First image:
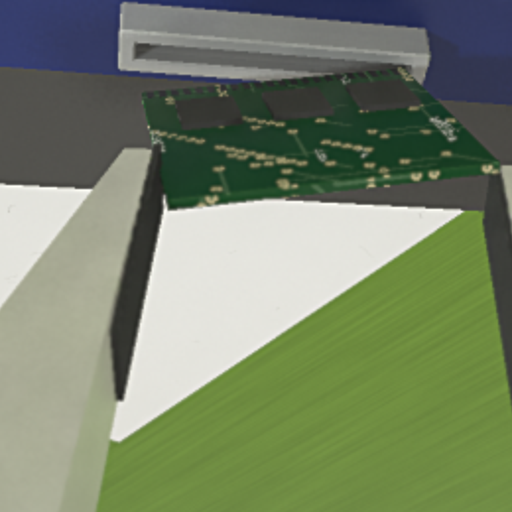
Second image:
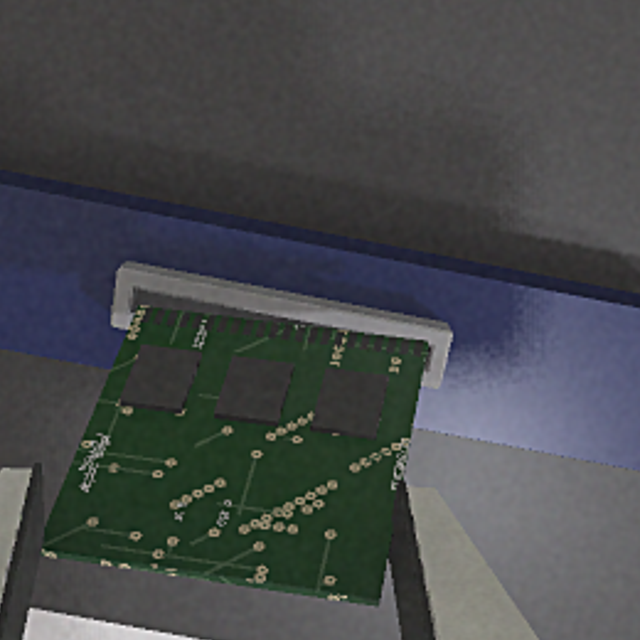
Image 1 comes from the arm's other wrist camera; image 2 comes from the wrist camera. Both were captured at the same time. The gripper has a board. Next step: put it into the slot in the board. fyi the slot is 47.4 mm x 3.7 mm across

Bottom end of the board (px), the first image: (276, 83)
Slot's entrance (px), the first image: (276, 63)
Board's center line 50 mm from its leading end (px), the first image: (338, 185)
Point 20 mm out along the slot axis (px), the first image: (280, 151)
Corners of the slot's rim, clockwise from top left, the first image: (136, 44), (412, 67), (407, 82), (135, 60)
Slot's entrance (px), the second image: (280, 329)
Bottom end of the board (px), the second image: (281, 325)
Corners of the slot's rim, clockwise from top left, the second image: (133, 288), (431, 346), (426, 369), (129, 312)
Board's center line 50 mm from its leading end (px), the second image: (205, 576)
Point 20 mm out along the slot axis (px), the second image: (275, 357)
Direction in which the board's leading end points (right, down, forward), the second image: [0.20, -0.75, 0.63]
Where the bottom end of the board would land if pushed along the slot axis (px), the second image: (282, 321)
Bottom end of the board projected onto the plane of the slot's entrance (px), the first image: (275, 69)

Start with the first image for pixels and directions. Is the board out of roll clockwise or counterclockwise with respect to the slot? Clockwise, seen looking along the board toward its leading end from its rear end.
Counterclockwise

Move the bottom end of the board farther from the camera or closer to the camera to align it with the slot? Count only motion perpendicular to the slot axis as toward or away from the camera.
Closer

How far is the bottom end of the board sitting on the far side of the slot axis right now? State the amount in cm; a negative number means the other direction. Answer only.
+0.13

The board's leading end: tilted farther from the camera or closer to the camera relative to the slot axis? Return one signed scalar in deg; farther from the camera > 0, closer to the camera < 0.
+29

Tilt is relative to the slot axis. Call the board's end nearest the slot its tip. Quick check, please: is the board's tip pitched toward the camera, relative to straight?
No

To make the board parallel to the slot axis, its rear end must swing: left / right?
Left
